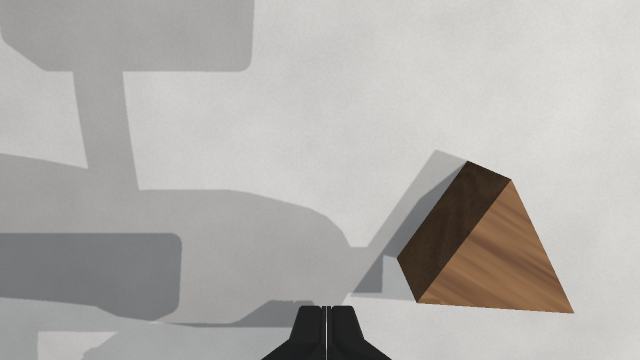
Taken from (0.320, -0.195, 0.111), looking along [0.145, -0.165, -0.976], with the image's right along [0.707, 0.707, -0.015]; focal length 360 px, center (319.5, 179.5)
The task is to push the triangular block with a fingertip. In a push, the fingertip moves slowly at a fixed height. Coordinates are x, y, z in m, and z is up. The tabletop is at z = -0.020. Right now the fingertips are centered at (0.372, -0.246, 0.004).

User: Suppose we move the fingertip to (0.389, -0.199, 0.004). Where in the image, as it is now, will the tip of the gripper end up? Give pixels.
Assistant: (468, 264)

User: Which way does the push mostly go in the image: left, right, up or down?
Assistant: right

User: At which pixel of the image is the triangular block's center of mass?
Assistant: (478, 246)

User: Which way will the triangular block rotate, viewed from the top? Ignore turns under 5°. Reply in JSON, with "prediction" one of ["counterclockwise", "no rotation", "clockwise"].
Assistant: {"prediction": "no rotation"}
